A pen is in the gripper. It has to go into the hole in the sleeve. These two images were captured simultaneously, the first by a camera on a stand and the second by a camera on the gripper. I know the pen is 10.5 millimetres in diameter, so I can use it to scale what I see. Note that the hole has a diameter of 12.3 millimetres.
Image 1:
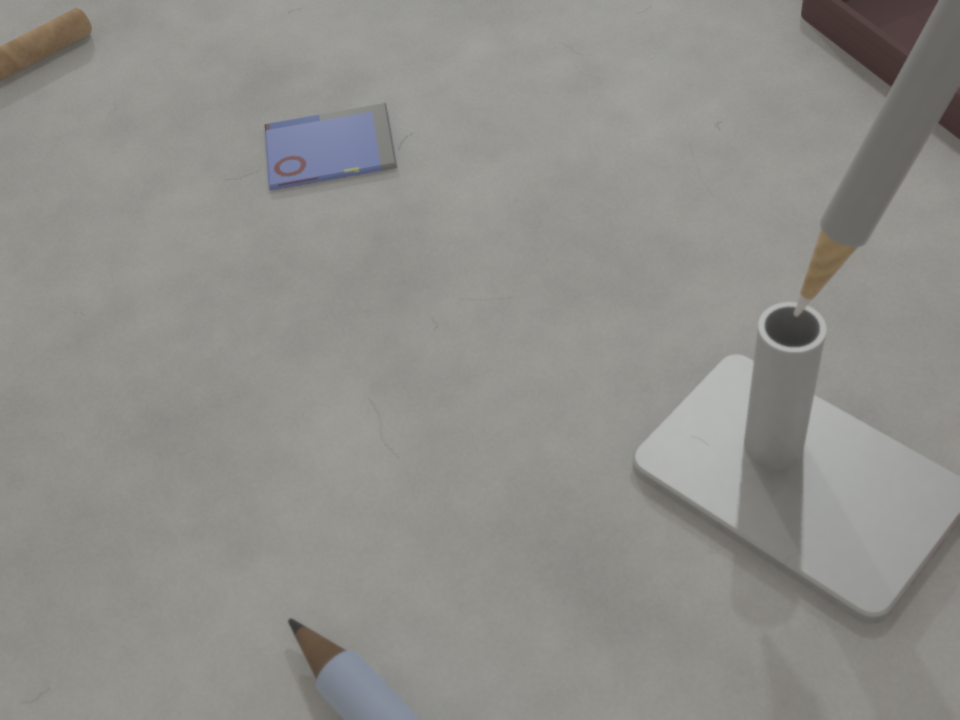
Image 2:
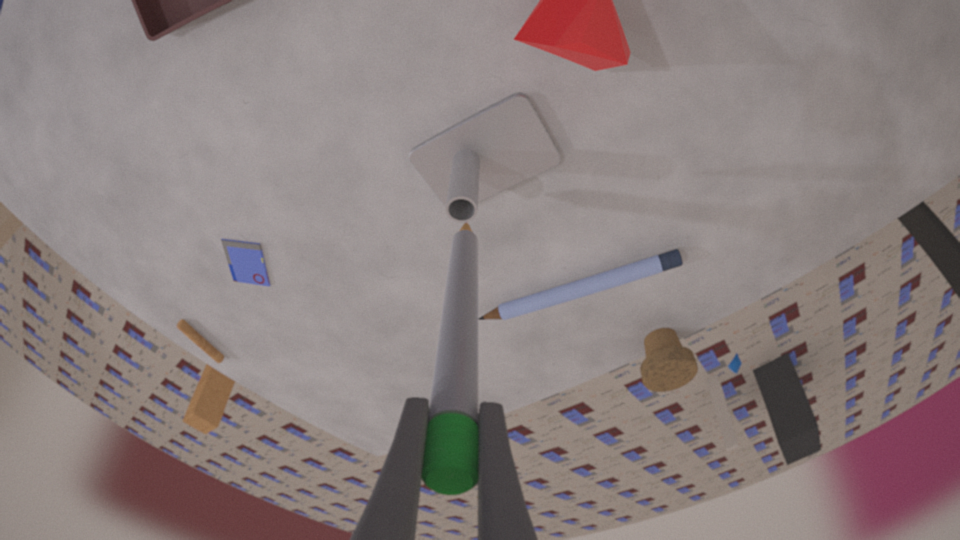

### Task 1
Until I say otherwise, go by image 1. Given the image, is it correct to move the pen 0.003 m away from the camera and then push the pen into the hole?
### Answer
No. Tilt the pen's rear end 16° left and 8° toward the camera, pivoting on its leading end. Then make that move, and slide it straight in.
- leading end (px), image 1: (796, 314)
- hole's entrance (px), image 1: (792, 326)
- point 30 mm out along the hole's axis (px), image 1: (807, 231)
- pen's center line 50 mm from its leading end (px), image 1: (899, 131)
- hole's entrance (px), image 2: (461, 209)
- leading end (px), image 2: (466, 221)
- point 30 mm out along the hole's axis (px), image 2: (457, 252)
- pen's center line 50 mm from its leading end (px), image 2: (463, 269)
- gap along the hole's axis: 0.007 m
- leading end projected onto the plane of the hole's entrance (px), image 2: (467, 212)
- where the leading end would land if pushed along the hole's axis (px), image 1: (792, 336)
